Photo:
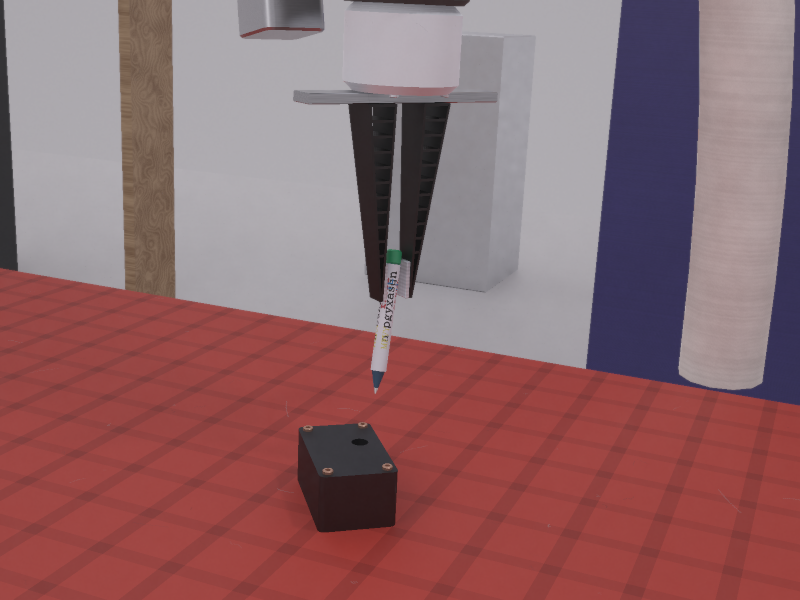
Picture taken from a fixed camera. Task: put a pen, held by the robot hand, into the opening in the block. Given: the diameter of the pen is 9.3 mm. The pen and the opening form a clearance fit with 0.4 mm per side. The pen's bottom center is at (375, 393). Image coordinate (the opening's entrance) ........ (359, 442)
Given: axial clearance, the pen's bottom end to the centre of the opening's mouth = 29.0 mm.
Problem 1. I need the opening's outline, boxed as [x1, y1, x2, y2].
[351, 438, 368, 445]
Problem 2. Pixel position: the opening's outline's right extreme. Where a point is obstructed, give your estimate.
(368, 442)
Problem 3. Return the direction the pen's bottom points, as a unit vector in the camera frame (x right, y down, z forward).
[-0.13, 0.99, -0.01]
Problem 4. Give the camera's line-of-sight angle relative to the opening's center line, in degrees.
67
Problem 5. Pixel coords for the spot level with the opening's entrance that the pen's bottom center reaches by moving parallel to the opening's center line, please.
(373, 438)
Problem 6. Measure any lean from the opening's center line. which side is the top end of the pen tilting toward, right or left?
right
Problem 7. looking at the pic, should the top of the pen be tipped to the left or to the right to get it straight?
left
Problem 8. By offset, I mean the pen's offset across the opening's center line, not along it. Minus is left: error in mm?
8.0 mm
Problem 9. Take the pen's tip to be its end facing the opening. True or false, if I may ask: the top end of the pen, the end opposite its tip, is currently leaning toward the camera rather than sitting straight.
False
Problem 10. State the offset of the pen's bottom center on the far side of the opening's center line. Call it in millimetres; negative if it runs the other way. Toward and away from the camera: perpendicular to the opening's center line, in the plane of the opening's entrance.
5.8
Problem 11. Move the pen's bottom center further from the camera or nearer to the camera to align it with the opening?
nearer
